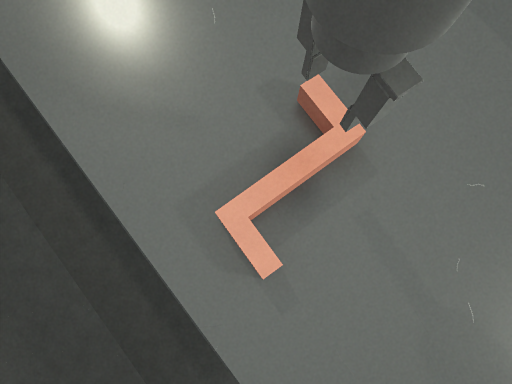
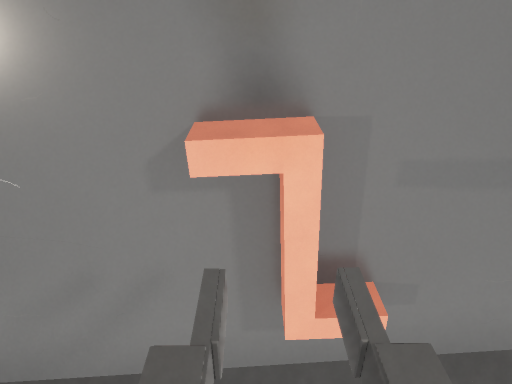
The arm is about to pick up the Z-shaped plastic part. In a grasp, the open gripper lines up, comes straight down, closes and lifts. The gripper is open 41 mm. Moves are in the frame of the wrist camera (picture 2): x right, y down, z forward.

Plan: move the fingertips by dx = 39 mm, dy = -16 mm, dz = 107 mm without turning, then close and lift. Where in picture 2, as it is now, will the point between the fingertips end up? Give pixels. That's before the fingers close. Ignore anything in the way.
(326, 220)

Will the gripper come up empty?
Yes.
